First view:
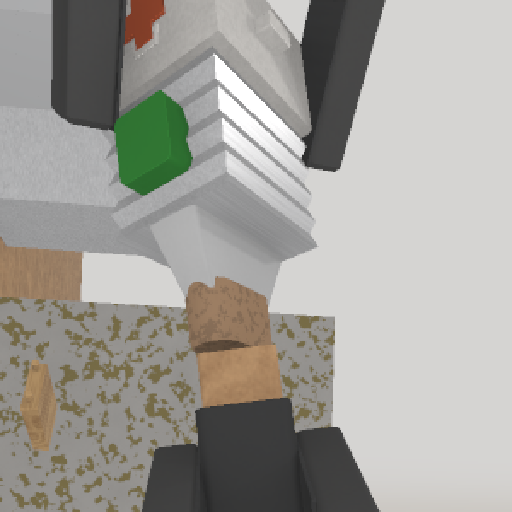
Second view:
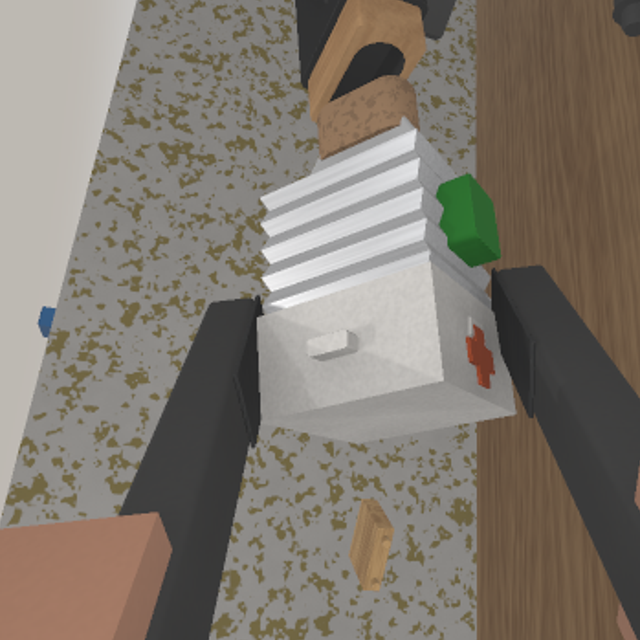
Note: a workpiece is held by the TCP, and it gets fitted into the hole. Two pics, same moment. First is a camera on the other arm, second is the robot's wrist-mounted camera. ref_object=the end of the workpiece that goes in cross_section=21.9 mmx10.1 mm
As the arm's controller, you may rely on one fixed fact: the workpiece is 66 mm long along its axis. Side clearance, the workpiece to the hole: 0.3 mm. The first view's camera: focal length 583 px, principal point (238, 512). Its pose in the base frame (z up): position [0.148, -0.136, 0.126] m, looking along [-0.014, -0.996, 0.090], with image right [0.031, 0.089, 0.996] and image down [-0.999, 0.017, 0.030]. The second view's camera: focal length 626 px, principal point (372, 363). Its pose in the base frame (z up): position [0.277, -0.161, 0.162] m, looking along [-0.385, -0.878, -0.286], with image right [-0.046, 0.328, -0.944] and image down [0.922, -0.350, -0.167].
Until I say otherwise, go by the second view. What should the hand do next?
Swing the workpiece's tail end 2.4° nearer to the camera, pivoting on its tip. Turn it 32.8° anticlockwise, as seen from its tail end. Move the workpiece 1.9 mm nearer to the camera. Then push it straight in.

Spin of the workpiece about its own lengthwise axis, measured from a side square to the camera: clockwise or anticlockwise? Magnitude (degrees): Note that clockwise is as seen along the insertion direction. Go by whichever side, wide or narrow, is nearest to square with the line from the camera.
anticlockwise, 28.5°

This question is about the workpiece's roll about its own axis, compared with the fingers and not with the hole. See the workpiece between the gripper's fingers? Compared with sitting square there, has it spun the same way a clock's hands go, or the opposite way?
It has spun the opposite way to a clock's hands, by 28.3°.

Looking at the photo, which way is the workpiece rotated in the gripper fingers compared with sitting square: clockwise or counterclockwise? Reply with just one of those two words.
counterclockwise

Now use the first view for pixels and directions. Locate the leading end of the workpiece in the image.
(234, 352)

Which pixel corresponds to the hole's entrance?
(238, 365)

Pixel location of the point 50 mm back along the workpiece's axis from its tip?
(206, 114)

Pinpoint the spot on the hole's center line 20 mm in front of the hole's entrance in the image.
(226, 265)

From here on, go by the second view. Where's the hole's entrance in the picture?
(365, 86)

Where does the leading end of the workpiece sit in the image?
(365, 104)

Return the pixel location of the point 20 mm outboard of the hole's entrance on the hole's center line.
(374, 167)

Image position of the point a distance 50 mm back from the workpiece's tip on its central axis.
(384, 332)

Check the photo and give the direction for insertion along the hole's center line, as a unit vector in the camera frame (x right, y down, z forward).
[-0.09, -0.94, 0.34]

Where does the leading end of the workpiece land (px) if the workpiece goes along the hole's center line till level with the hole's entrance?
(363, 92)

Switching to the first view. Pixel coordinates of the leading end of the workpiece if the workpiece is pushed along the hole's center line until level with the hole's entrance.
(235, 367)

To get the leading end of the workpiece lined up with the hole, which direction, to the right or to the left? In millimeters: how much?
right, 0.5 mm

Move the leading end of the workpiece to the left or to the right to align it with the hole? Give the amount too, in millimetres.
right, 0.5 mm

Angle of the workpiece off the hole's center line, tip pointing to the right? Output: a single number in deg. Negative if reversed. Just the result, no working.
0.0

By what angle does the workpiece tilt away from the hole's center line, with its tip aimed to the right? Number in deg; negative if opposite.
0.0
